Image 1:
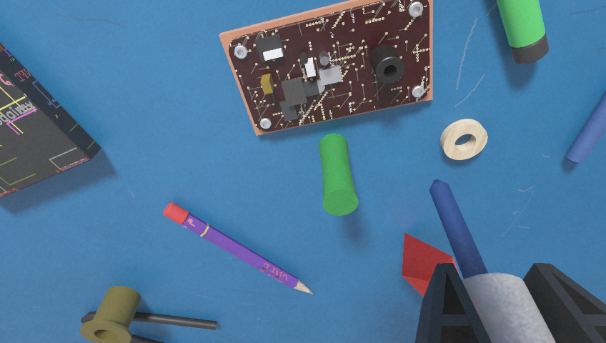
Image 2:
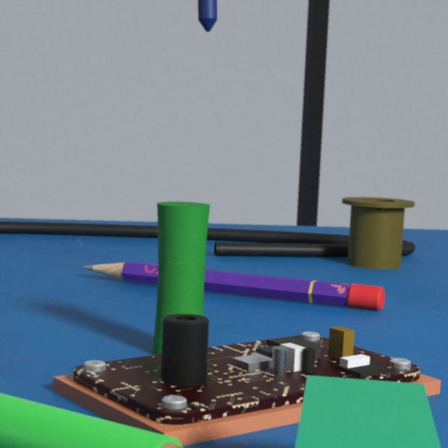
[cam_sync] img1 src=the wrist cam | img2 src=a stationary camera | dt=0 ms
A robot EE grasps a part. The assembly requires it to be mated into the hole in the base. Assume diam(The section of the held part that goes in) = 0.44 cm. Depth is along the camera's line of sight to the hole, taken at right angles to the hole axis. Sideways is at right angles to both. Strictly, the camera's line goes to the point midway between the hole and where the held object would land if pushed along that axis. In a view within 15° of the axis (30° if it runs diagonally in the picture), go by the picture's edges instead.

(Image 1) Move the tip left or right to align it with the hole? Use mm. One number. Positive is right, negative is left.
+2.6
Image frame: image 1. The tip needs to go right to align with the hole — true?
yes
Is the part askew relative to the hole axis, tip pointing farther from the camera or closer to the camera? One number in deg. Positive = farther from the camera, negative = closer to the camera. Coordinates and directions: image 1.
-5.7
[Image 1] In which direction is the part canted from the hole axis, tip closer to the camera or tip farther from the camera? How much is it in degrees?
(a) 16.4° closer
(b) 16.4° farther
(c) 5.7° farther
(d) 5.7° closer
d
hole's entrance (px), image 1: (390, 71)
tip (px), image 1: (435, 180)
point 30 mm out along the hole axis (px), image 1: (409, 106)
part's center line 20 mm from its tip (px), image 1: (467, 255)
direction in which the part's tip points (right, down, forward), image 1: [-0.02, -0.69, 0.72]
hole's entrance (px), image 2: (185, 318)
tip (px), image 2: (208, 31)
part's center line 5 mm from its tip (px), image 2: (207, 9)
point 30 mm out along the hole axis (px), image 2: (190, 192)
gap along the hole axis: 67.1 mm
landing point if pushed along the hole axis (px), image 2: (197, 317)
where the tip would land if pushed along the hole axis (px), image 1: (382, 71)
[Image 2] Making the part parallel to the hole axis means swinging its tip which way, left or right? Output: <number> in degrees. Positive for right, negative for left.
-3.2
